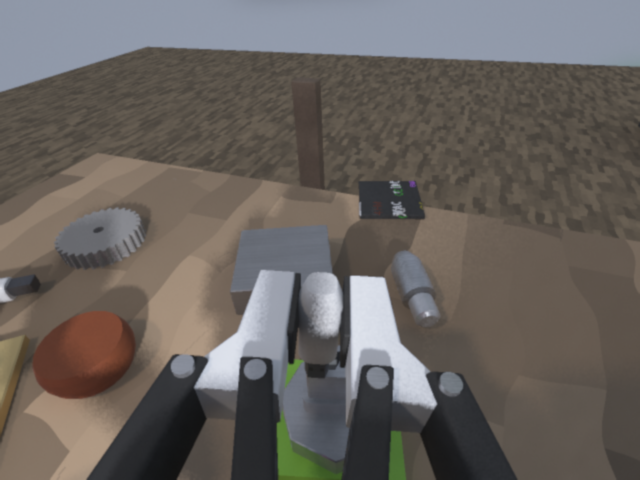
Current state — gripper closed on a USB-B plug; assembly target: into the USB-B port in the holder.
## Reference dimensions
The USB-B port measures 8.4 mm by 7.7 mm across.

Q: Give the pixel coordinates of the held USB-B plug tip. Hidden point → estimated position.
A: (316, 368)

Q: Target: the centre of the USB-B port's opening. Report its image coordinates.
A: (327, 360)

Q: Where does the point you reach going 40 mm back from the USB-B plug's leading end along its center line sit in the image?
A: (321, 289)

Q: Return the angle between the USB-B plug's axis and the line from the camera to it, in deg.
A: 29°

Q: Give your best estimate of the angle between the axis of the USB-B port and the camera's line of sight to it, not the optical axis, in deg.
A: 37°

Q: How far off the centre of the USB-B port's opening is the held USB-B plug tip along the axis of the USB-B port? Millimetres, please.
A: 3 mm

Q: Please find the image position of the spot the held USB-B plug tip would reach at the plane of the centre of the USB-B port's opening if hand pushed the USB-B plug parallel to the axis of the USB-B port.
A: (317, 373)

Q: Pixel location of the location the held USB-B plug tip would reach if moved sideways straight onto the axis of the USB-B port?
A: (327, 354)

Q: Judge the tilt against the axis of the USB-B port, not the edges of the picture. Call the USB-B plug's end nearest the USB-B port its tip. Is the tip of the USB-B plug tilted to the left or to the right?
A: The tip is tilted to the left.

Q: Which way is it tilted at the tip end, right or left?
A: left

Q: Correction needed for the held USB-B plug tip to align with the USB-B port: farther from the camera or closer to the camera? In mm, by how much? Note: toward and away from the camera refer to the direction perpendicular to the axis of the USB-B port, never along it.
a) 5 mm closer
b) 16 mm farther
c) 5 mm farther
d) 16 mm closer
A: c

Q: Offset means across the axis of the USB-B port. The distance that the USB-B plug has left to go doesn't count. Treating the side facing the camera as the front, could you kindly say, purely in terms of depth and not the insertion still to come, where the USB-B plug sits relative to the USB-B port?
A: In front of it

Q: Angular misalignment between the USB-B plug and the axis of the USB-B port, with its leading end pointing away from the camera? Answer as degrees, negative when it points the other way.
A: 7

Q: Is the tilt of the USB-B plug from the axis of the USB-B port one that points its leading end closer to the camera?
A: no

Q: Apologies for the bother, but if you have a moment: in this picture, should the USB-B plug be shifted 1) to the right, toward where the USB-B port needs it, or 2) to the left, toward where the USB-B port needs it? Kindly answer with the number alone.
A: 1

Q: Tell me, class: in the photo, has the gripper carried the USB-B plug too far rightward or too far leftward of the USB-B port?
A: It has carried it too far leftward.
